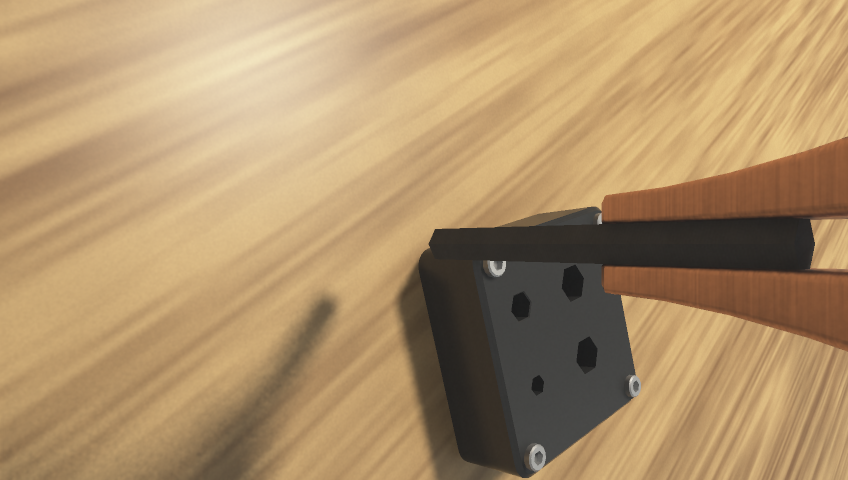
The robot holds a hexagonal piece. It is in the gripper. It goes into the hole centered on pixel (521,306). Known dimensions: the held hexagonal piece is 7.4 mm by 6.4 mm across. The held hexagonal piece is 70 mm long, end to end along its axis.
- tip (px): (441, 244)
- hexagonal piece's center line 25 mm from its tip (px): (531, 244)
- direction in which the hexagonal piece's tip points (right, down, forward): [-0.65, 0.00, 0.76]
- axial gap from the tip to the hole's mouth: 6.5 mm
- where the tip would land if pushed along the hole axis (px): (422, 246)

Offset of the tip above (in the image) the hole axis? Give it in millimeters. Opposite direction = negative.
15.3

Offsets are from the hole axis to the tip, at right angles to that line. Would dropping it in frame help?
Yes

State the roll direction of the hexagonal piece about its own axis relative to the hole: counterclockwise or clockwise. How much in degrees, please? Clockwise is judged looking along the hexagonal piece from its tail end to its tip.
13° clockwise

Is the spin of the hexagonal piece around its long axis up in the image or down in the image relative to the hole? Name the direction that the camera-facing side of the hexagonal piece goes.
up

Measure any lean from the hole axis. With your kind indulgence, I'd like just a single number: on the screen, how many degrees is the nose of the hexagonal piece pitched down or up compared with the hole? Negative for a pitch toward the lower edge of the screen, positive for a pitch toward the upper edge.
+4°

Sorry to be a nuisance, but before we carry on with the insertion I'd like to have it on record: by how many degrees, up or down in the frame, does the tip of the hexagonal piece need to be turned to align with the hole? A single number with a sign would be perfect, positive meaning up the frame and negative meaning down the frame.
-4°

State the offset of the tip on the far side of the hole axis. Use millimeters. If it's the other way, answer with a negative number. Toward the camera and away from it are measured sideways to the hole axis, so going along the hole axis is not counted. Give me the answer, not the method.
-32.7
